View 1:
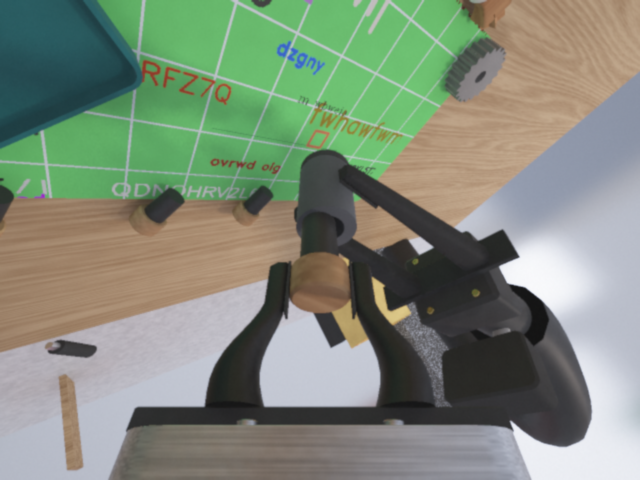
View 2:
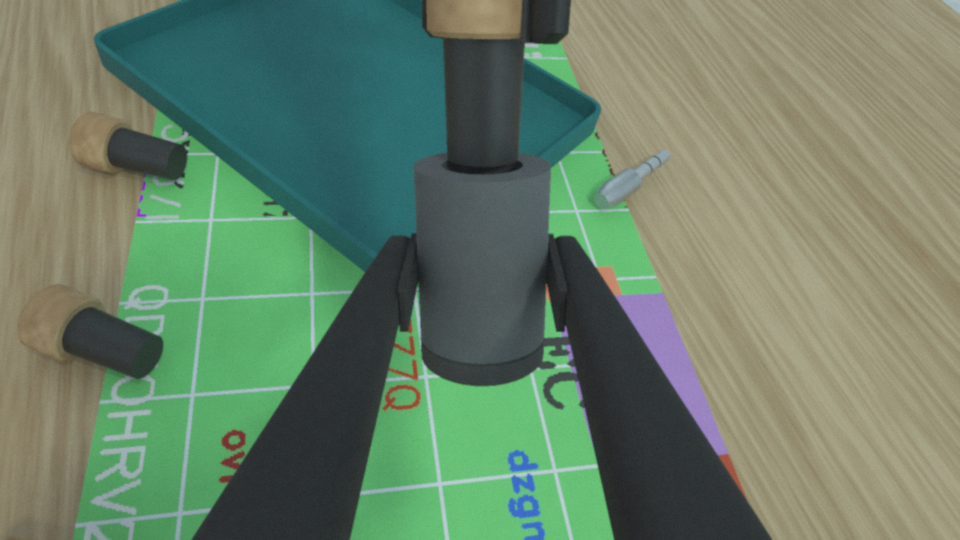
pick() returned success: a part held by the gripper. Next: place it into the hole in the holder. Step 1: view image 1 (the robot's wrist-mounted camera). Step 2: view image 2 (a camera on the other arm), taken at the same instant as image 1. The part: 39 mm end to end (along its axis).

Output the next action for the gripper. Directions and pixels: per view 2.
Shift the part 5 mm toward the camera. Then push it straight in.

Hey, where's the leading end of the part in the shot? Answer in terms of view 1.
[318, 223]

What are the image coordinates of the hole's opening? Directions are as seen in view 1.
[326, 228]

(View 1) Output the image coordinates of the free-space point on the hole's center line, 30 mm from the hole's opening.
[327, 283]

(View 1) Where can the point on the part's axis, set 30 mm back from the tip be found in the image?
[319, 279]

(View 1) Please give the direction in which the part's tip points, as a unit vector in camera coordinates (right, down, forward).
[-0.02, -0.76, 0.65]

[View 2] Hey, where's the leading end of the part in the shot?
[482, 157]

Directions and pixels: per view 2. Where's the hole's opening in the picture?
[482, 164]

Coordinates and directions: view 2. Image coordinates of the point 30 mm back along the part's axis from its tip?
[484, 6]

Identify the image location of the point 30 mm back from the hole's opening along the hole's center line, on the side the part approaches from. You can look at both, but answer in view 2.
[482, 8]

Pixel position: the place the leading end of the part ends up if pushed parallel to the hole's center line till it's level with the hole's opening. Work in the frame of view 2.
[482, 159]

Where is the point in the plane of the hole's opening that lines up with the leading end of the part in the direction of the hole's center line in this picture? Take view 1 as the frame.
[318, 223]
